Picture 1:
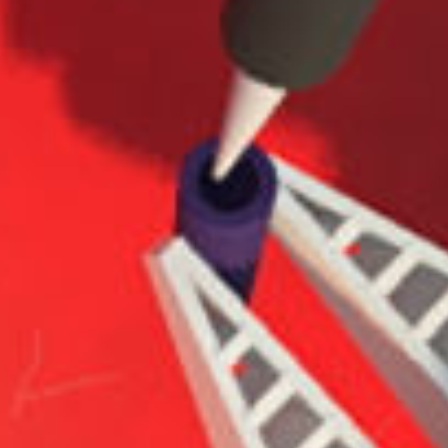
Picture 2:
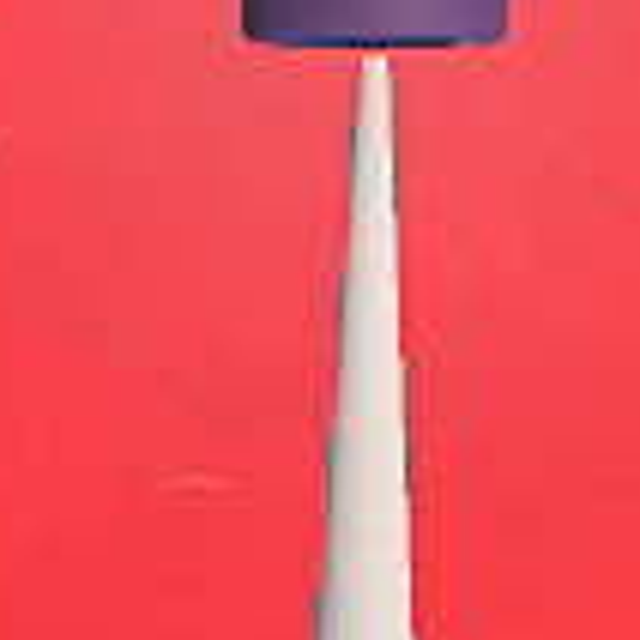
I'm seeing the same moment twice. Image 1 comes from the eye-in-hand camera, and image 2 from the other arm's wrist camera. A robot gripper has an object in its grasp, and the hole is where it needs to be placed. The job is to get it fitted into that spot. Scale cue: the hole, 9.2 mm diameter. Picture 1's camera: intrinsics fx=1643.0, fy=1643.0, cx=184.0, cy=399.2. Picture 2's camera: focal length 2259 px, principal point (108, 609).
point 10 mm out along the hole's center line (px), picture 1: (232, 156)
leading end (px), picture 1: (218, 172)
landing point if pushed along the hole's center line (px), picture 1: (218, 174)
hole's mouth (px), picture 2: (373, 43)
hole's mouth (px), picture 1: (228, 181)
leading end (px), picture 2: (372, 58)
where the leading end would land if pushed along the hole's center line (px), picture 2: (372, 44)
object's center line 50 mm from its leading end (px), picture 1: (277, 45)
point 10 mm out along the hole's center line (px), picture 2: (369, 228)

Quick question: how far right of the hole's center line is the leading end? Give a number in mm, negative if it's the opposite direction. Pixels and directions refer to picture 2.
-0.1

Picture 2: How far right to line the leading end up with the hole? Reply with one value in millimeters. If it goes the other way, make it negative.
0.1

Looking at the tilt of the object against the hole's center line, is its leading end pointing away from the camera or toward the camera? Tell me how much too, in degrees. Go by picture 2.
away, 6 deg

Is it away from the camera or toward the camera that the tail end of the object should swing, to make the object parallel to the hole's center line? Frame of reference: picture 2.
away

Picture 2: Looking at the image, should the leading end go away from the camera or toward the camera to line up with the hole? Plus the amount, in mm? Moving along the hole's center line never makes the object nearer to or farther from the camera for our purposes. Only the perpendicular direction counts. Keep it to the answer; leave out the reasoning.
toward, 1.9 mm

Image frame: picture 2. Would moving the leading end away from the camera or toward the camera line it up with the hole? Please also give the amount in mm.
toward, 1.9 mm
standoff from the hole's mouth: 0.7 mm
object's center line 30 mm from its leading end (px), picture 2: (362, 595)

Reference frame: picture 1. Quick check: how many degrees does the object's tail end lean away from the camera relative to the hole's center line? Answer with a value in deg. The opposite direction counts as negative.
-3

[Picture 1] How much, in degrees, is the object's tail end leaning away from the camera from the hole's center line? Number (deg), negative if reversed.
-3
